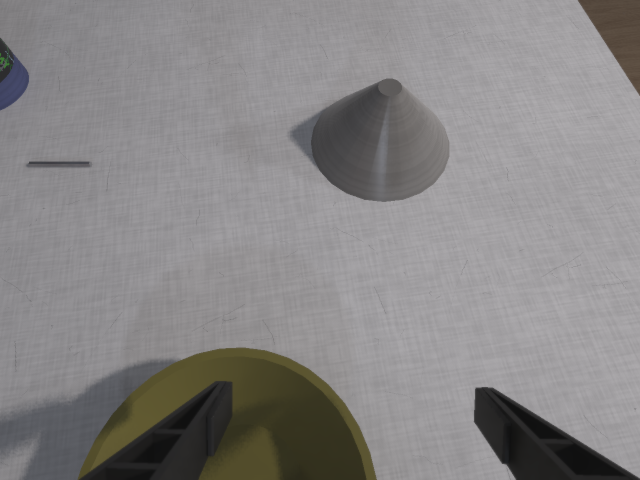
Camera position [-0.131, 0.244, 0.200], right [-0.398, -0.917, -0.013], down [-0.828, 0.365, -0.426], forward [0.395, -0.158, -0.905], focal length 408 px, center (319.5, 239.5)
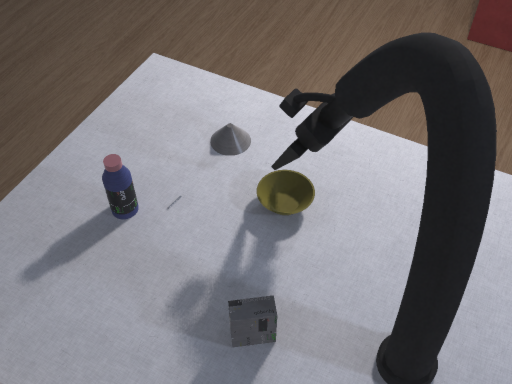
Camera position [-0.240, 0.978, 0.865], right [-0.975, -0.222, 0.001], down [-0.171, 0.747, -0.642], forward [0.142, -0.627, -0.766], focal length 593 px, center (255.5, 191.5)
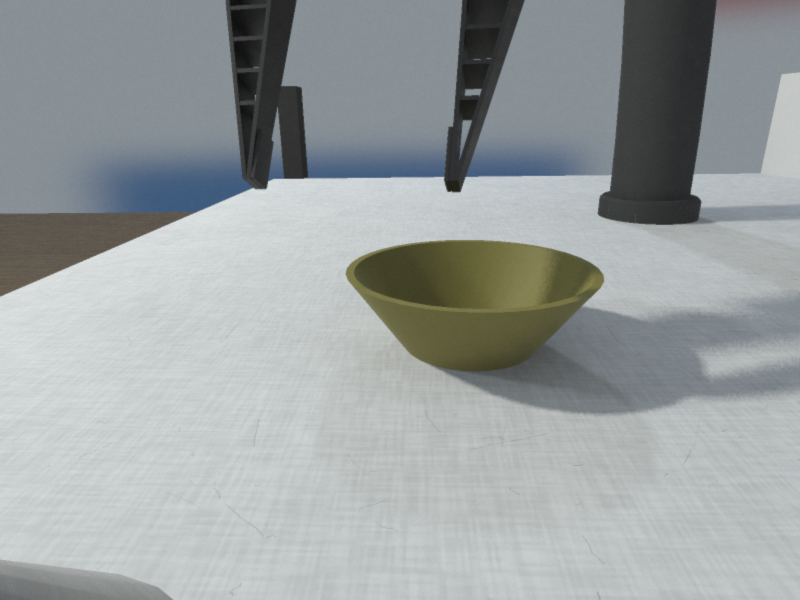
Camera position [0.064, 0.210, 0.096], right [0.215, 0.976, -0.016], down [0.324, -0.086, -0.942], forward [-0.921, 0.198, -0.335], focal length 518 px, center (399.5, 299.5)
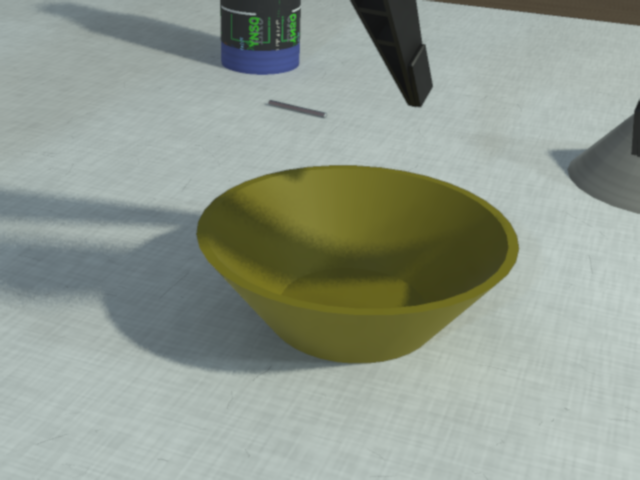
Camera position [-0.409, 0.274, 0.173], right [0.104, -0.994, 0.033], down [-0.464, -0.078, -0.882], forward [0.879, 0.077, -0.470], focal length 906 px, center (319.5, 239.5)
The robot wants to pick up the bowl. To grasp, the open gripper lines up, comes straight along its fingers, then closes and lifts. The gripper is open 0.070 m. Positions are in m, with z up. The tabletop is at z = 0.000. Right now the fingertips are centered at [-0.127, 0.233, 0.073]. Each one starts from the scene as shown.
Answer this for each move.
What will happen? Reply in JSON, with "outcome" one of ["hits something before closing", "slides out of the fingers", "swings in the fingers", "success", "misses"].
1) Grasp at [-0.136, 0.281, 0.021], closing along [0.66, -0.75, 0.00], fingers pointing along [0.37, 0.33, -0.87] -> {"outcome": "hits something before closing"}
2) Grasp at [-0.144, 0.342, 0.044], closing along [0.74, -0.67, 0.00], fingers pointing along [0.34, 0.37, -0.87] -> {"outcome": "misses"}
